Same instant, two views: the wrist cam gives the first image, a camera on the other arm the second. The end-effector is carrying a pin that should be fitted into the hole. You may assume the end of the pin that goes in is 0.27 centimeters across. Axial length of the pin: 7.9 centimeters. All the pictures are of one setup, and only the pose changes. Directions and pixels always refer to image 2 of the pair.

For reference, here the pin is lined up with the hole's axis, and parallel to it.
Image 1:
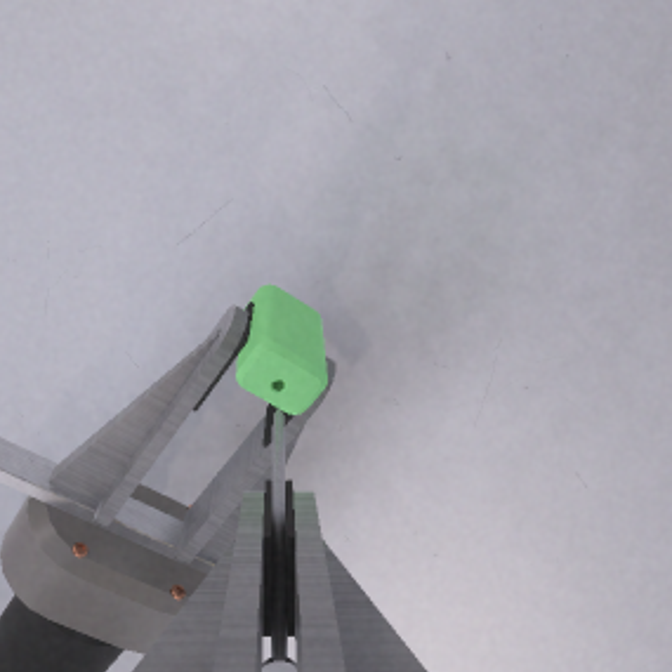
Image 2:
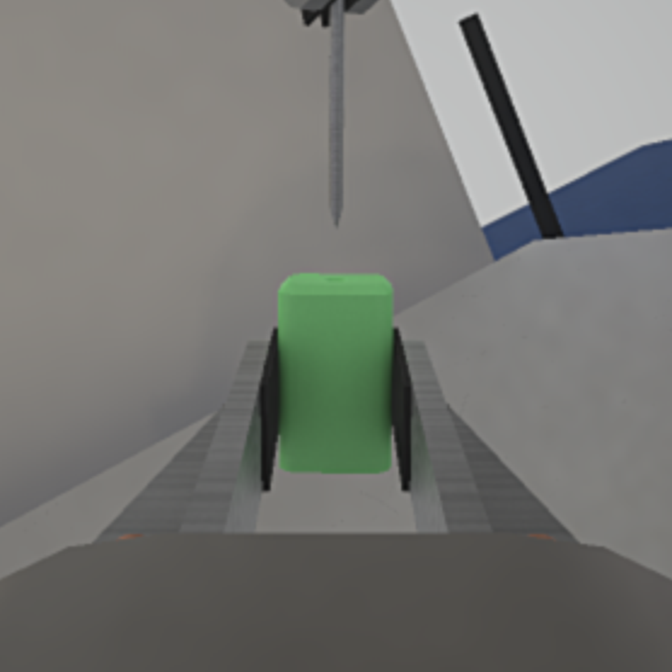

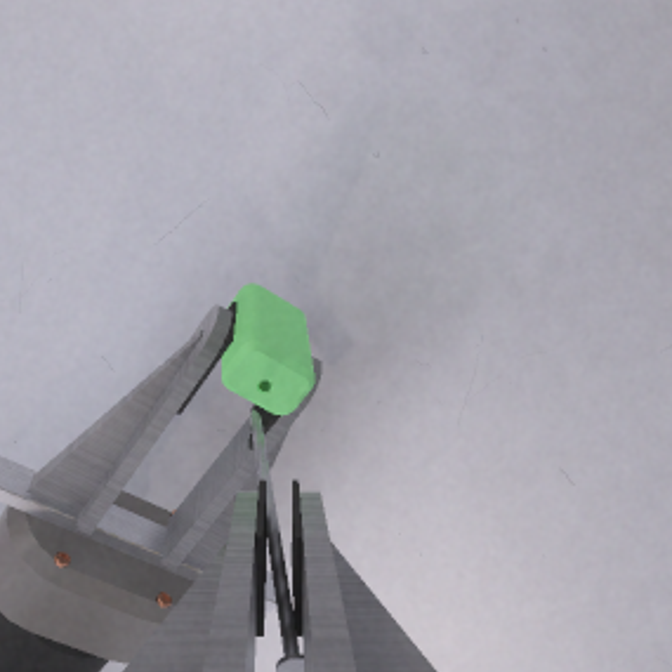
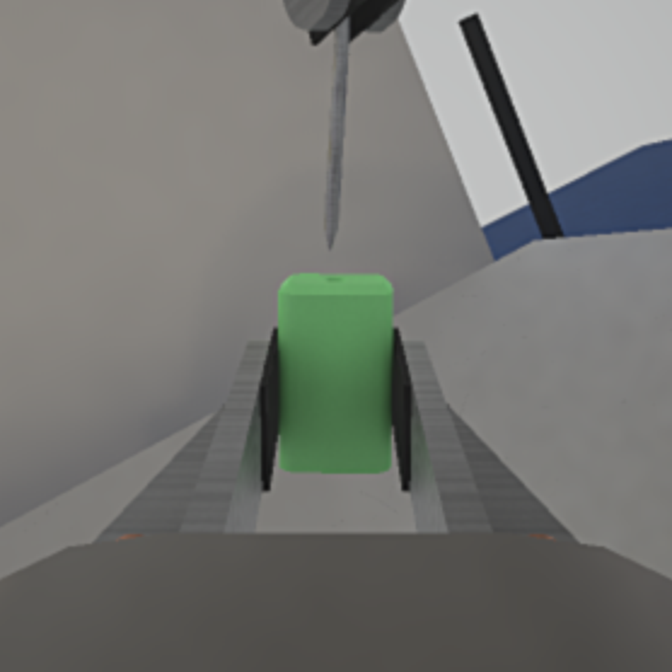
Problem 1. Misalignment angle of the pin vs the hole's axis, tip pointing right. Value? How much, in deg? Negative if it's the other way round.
-3

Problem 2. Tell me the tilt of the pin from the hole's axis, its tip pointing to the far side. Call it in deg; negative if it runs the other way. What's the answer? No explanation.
-2

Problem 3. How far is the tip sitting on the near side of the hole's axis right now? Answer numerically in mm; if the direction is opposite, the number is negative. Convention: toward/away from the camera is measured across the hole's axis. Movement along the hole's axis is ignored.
3.7
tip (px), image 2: [329, 250]
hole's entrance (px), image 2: [335, 279]
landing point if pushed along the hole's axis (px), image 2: [329, 283]

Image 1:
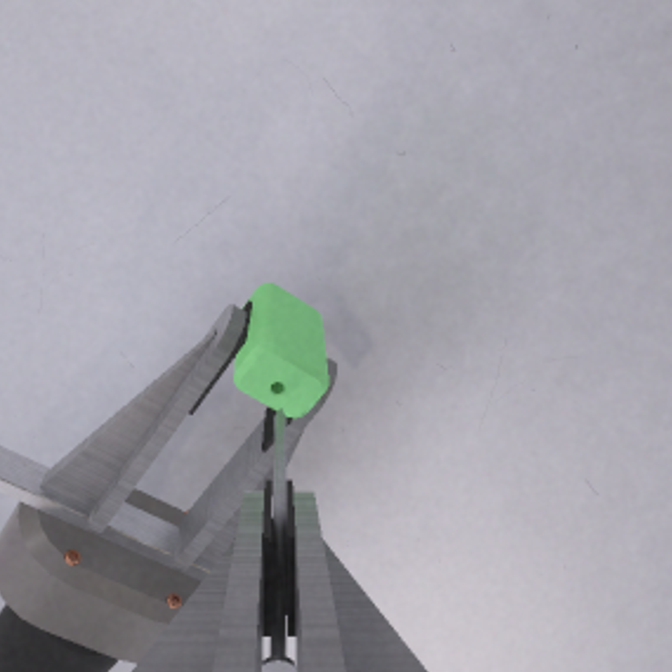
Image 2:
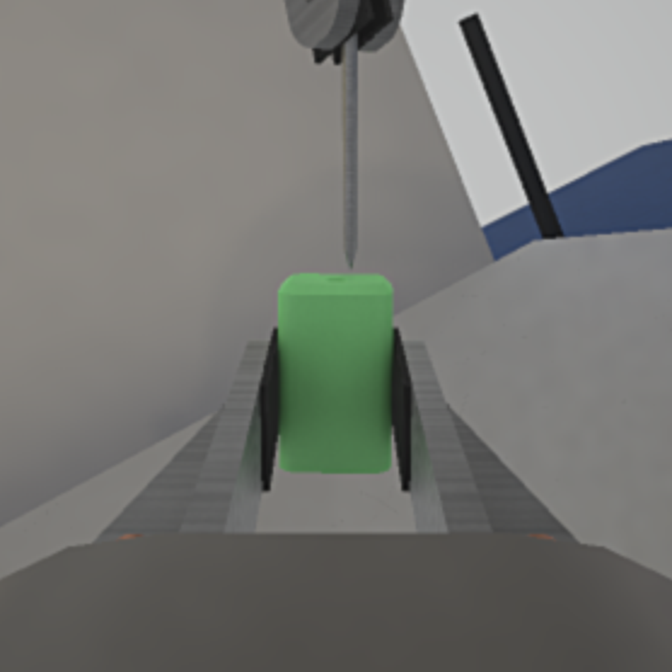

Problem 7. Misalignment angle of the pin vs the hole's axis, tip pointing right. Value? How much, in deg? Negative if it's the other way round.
1

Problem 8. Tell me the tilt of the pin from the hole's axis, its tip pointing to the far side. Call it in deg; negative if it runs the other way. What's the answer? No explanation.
0

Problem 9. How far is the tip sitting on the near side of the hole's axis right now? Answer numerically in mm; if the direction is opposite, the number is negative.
2.9
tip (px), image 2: [350, 269]
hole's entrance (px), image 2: [335, 279]
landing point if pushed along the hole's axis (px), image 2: [350, 282]
